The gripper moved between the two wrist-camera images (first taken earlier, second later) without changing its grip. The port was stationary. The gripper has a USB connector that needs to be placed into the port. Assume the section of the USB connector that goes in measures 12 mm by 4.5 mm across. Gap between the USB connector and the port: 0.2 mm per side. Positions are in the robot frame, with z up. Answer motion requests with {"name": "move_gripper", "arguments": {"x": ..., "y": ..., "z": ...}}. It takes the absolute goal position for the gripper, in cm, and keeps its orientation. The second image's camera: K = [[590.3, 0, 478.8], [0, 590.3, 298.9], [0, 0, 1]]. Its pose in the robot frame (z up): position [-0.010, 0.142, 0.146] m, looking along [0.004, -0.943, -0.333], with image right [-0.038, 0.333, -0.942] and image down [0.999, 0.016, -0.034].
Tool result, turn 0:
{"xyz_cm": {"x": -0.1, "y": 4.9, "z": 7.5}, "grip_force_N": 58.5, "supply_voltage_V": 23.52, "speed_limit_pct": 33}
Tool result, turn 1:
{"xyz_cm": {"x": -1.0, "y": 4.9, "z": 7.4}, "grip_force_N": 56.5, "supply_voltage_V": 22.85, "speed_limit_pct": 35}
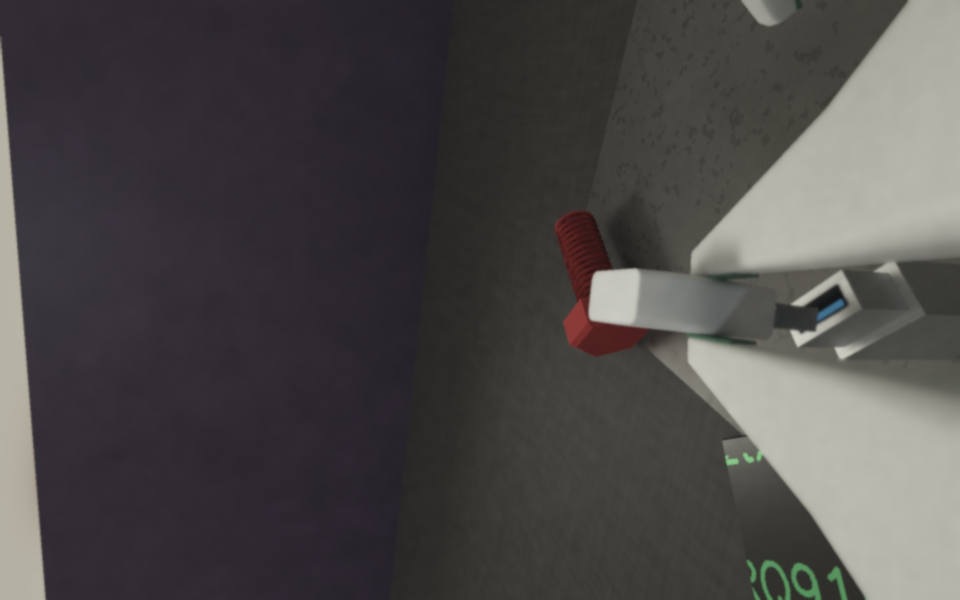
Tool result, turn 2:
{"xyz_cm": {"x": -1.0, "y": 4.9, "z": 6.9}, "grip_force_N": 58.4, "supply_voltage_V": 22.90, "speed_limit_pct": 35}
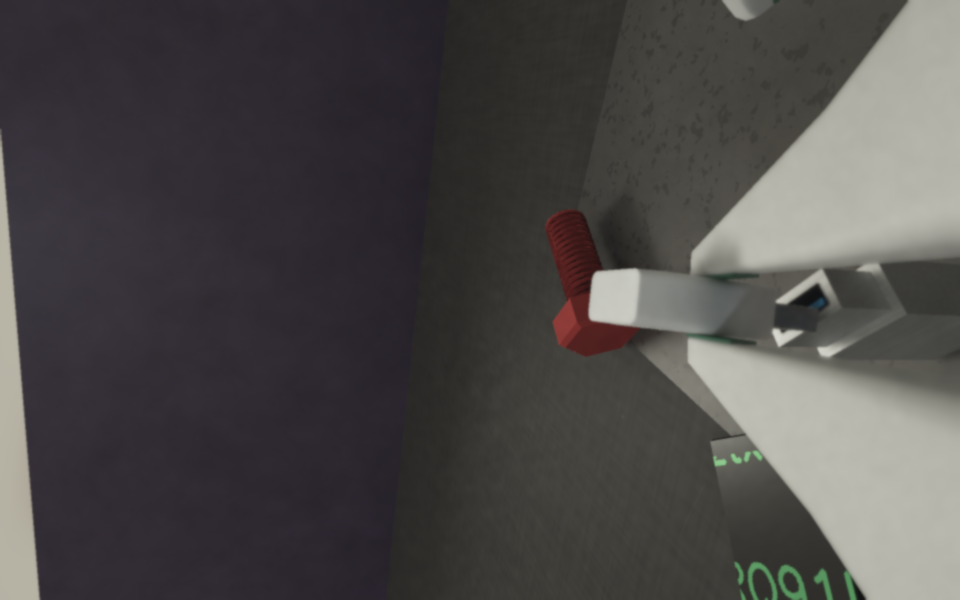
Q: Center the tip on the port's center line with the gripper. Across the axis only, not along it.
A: {"name": "move_gripper", "arguments": {"x": -1.2, "y": 4.9, "z": 6.9}}
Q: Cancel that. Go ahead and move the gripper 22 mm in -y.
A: {"name": "move_gripper", "arguments": {"x": -1.0, "y": 2.7, "z": 6.9}}
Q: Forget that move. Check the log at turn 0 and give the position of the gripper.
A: {"x": -0.1, "y": 4.9, "z": 7.5}
